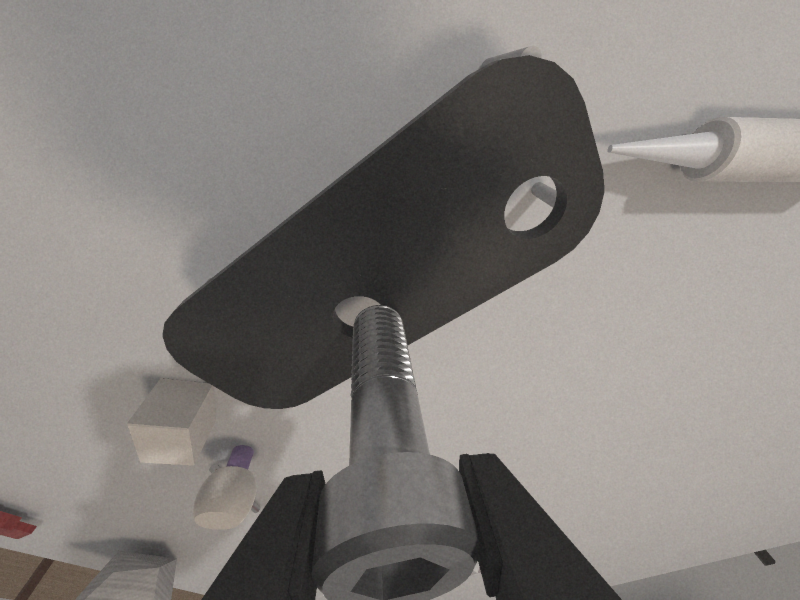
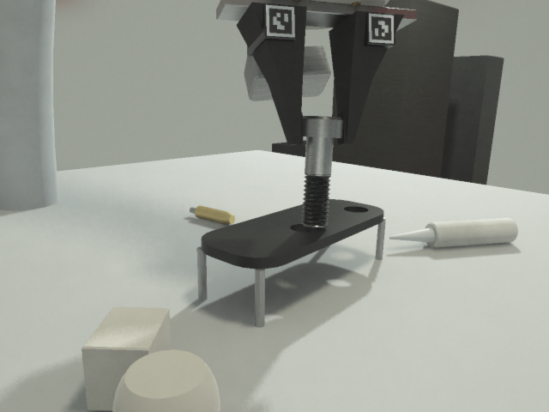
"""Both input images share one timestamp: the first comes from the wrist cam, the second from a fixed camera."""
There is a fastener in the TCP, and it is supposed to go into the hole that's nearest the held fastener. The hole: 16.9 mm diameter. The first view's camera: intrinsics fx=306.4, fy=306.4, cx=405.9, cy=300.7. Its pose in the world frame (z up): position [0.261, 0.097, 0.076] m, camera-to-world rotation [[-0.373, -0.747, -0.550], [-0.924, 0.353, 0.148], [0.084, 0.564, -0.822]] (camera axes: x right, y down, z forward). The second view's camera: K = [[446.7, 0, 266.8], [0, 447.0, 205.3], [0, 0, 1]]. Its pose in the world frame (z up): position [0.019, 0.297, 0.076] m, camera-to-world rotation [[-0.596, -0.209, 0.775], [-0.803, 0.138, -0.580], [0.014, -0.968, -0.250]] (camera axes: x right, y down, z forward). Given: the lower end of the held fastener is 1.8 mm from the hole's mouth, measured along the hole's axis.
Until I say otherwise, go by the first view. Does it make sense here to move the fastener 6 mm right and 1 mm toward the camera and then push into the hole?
Not yet. That move goes the wrong way. Tilt the fastener's tail end 2.2° left and 3.9° away from the camera, pivoting on its tip. Move the fastener 6 mm left and 1 mm toward the camera. Then guide it straight in.
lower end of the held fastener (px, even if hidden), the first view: [378, 324]
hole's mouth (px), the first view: [359, 318]
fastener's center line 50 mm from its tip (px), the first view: [392, 485]
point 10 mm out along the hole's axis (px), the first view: [358, 339]
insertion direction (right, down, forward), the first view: [-0.08, -0.56, 0.82]
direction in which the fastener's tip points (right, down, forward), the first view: [-0.13, -0.51, 0.85]
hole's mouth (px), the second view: [304, 227]
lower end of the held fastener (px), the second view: [314, 225]
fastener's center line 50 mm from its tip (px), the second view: [319, 140]
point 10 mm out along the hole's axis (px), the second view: [304, 211]
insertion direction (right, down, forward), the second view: [-0.01, 0.97, 0.25]
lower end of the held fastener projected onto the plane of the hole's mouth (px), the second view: [314, 228]
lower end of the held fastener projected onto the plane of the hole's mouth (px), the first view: [378, 321]
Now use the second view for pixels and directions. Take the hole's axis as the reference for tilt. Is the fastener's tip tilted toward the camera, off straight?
Yes.
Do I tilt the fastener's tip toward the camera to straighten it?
No.
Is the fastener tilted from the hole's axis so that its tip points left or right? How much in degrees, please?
left, 1.1°
